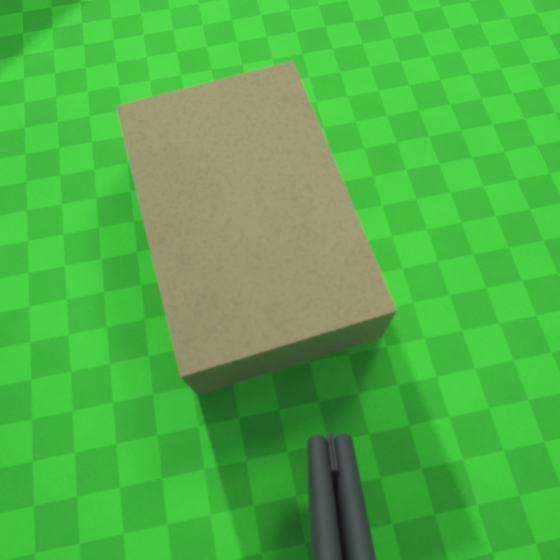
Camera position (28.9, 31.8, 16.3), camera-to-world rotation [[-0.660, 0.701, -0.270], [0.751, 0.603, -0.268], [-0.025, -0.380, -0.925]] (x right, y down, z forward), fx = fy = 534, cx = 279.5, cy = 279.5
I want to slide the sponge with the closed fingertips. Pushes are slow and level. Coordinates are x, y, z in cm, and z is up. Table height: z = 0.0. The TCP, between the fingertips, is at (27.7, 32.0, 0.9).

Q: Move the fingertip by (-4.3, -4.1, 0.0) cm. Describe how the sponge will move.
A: It slides, and turns counterclockwise by about 15° (seen from above).

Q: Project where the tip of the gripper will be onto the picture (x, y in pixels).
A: (316, 269)

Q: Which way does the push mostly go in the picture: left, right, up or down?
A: up
